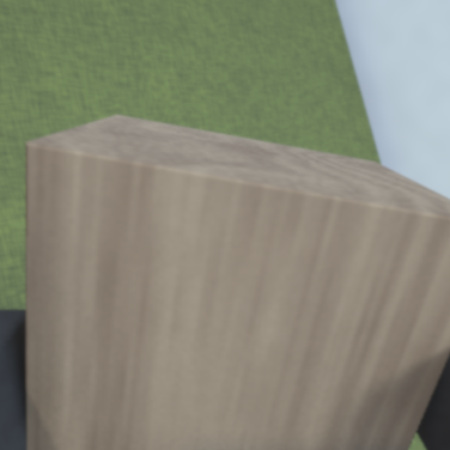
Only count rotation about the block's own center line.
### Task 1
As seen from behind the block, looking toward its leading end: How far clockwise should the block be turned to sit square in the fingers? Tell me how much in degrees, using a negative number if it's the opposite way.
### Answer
-10
